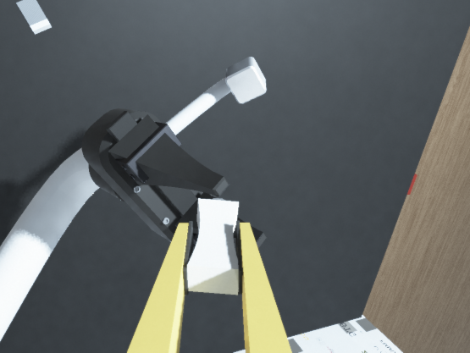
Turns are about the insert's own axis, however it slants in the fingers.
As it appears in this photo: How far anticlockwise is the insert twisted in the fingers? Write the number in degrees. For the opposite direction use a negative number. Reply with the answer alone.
-5
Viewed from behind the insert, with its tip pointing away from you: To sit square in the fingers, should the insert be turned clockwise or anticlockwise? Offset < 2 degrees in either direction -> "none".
Anticlockwise
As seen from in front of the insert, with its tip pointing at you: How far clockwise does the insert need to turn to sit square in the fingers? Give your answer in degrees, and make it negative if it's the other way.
5
